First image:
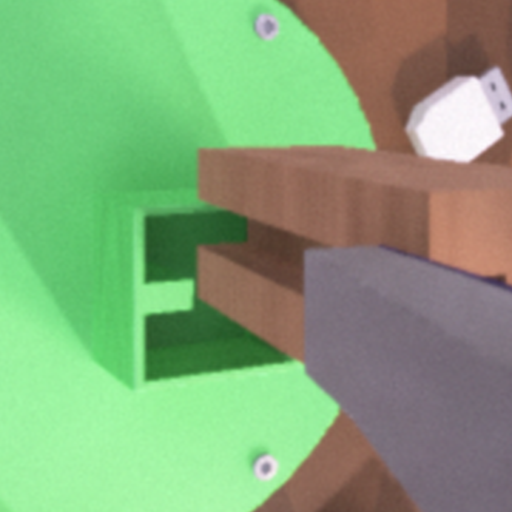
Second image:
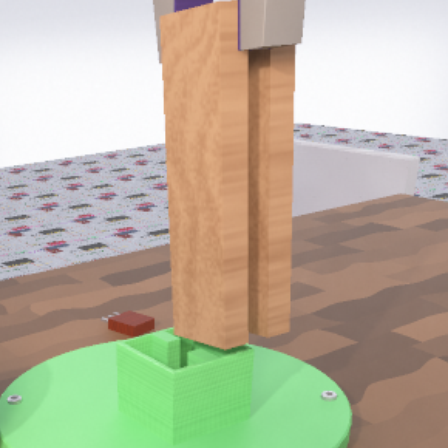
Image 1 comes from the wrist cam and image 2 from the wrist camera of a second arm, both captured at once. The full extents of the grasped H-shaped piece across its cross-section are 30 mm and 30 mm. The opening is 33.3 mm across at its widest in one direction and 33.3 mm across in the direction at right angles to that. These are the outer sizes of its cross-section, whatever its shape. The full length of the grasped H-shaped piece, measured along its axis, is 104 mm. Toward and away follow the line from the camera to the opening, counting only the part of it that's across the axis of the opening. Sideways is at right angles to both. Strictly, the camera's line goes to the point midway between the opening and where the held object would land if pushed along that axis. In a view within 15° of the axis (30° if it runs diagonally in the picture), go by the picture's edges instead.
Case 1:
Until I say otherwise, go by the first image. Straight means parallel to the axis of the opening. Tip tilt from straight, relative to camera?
6° away from the camera.
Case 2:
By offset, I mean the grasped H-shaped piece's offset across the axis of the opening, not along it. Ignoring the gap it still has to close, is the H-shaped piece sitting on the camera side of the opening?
No
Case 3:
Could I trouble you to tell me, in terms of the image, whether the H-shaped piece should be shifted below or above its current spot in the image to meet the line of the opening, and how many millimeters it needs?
Below, 17.1 mm
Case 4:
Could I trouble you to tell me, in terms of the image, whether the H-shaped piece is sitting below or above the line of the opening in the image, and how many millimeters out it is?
Above, 17.1 mm
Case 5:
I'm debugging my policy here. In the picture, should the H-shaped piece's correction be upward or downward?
Downward
